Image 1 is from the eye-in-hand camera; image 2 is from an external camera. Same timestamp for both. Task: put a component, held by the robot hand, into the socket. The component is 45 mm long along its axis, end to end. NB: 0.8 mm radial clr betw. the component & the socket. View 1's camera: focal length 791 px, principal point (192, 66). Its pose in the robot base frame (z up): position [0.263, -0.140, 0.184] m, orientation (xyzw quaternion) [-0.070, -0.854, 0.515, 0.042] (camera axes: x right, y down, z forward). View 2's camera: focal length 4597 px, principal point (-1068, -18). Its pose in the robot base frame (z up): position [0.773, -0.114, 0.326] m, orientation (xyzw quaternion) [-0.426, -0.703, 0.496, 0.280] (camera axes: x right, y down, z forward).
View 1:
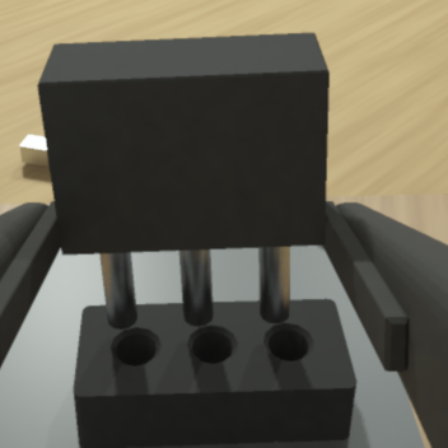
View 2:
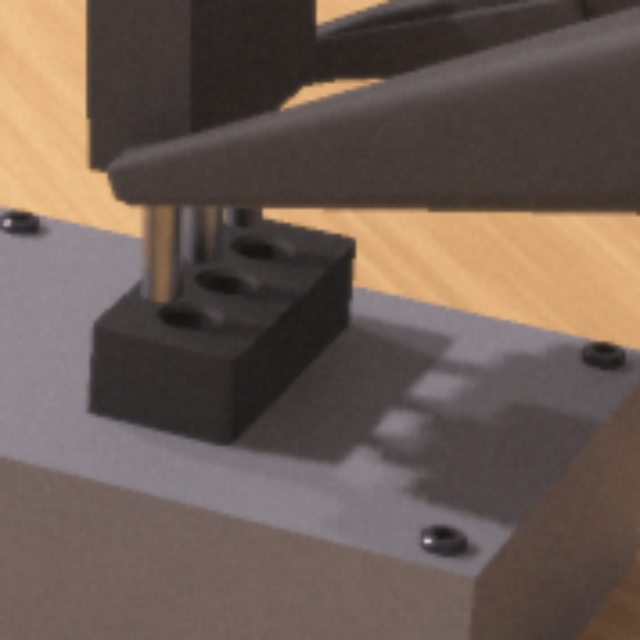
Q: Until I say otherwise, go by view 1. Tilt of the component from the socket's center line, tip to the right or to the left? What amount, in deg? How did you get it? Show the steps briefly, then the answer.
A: Tip at (198, 315)
30 mm back along its center line: (188, 152)
If it were straight, that would be at (199, 157)
The difference has a component of 10.3 px to the left
At about 7.11 px/mm, that's 10.3 / 7.11 = 1.4 mm
Its back end leans asin(1.4 / 30) = 3° that way, so its tip points to the right
So: Right, 3°
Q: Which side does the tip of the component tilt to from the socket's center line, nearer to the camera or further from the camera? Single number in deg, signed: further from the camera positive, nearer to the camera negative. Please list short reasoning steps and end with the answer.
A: If it were straight, the component would be seen about 45° from end-on
It's seen about 48° from end-on
Its back end leans 48 - 45 = 3° further from the camera, so its tip points nearer to the camera
So: -3
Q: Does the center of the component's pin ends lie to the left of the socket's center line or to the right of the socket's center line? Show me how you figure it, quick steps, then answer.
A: Tip at (198, 315), socket at (212, 344)
Gap along the axis ≈ 3.6 mm
Pushed straight in, it lands at (198, 332)
Its miss has a component of 14.2 px to the left
Scale that way ≈ 6.32 px/mm
Offset = 14.2 / 6.32 = 2.2 mm
So: Left
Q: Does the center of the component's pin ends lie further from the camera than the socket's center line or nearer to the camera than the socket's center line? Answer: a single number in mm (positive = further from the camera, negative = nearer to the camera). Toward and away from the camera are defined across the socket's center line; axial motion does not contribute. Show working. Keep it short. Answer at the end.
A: View 1: tip at (198, 315), socket at (212, 344)
View 2: tip at (203, 256), socket at (227, 281)
Let g be the gap along the axis, d the offset away from view 1's camera, and s the offset to the right in view 1
s ≈ -2.2 mm
In view 1 it looks 4.2 mm out along the axis: 0.68 g + 0.73 d + 0.01 s = 4.2
In view 2 it looks -3.0 mm across the axis (right is positive): -0.92 d + 0.39 s = -3.0
Solving: g = 3.7 mm, d = 2.3 mm
So: +2.3
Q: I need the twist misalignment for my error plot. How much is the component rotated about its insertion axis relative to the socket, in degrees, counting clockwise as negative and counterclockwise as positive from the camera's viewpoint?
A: -2°
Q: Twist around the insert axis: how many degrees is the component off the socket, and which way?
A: 2°, clockwise
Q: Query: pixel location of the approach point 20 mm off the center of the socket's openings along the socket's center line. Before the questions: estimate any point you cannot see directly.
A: (214, 245)
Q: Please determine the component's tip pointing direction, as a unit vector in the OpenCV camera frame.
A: [0.05, 0.91, 0.42]
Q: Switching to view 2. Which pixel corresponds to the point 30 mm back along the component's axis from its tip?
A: (203, 30)
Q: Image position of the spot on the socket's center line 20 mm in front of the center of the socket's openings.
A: (238, 131)
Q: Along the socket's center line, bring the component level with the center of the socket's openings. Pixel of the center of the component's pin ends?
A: (201, 283)
